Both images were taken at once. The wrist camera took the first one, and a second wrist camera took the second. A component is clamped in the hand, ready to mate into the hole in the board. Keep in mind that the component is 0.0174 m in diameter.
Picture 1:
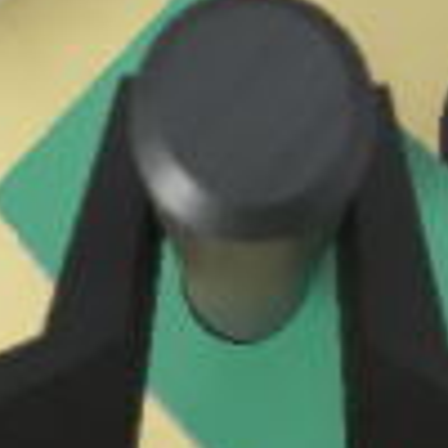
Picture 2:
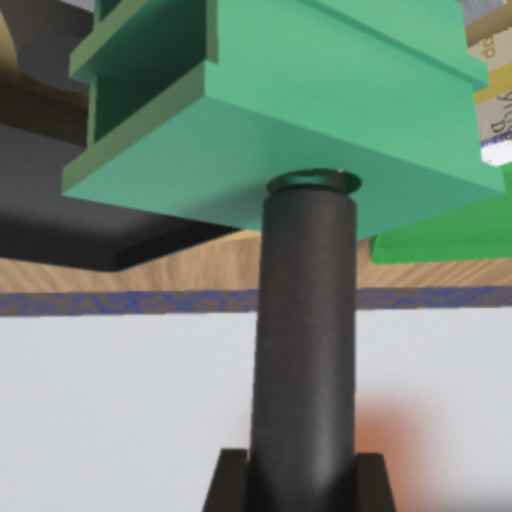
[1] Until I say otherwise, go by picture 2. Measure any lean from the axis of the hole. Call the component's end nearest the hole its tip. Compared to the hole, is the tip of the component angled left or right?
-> Right.
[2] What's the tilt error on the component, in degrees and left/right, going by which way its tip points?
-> 5° right
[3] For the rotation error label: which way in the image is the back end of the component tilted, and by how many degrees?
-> Left, 5°
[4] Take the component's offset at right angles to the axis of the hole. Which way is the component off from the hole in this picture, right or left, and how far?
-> Left, 1 mm
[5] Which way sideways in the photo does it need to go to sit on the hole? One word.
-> right
